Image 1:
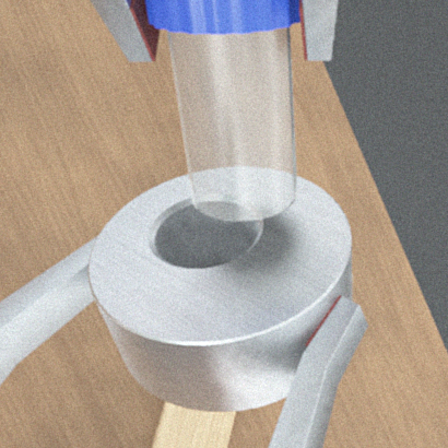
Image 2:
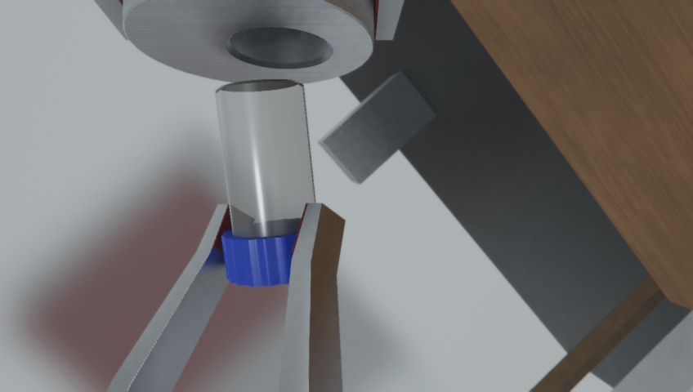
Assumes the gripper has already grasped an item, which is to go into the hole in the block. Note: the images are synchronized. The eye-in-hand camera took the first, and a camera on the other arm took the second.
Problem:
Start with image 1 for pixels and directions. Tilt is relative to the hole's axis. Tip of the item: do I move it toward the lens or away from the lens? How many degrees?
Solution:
Away from the lens, 11°
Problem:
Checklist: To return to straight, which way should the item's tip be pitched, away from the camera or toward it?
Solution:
The tip should be pitched 11° away from the camera.
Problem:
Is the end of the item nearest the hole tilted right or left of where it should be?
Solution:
left
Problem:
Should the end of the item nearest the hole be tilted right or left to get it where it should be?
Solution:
right
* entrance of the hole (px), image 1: [206, 228]
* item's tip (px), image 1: [246, 198]
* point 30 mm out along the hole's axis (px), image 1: [183, 135]
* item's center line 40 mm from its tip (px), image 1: [231, 47]
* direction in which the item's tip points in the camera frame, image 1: [0.00, 0.84, 0.54]
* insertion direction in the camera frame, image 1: [0.02, 0.72, 0.70]
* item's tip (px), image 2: [259, 85]
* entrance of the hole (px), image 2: [280, 50]
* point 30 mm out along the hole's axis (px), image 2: [279, 149]
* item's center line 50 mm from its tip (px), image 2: [277, 238]
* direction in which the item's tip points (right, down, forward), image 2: [-0.09, -0.99, -0.11]
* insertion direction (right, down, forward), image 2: [0.00, -1.00, 0.06]
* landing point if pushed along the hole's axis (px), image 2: [259, 62]
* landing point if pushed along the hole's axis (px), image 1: [249, 220]
